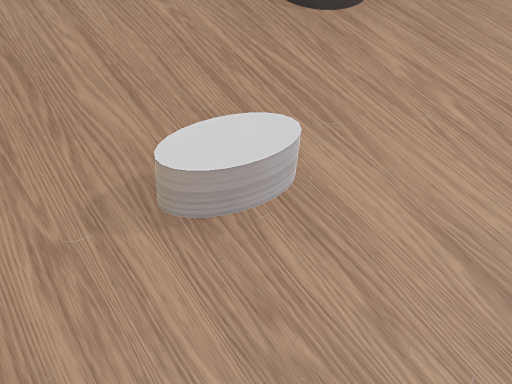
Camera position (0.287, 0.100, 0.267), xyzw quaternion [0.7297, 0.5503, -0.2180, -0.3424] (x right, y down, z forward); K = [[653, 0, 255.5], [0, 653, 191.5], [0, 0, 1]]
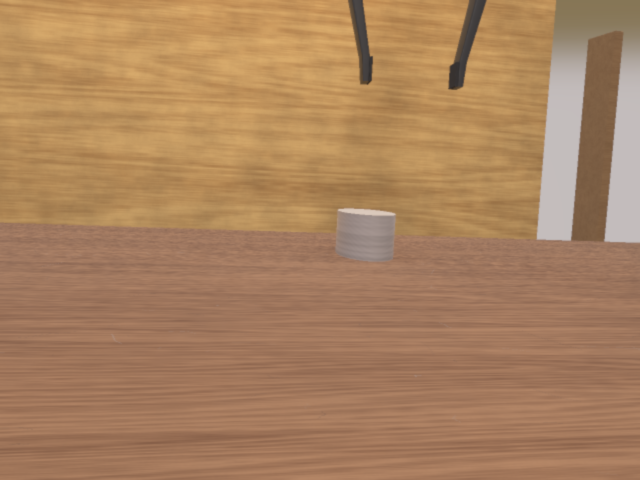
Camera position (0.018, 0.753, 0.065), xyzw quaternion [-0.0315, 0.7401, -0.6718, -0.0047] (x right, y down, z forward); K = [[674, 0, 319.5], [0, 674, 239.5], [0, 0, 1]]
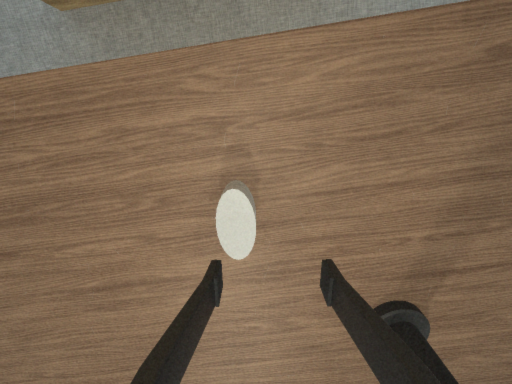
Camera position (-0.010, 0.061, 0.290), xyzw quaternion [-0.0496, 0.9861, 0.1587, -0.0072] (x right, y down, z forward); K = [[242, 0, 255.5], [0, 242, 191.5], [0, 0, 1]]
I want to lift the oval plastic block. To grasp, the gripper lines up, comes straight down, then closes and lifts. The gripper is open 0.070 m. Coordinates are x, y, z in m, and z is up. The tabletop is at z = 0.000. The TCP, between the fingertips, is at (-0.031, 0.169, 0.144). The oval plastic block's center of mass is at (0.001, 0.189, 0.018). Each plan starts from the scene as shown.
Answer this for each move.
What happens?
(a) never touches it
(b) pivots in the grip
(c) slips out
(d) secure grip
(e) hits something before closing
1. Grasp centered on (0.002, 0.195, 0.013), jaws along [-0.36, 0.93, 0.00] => e
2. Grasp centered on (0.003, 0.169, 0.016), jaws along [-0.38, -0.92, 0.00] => e
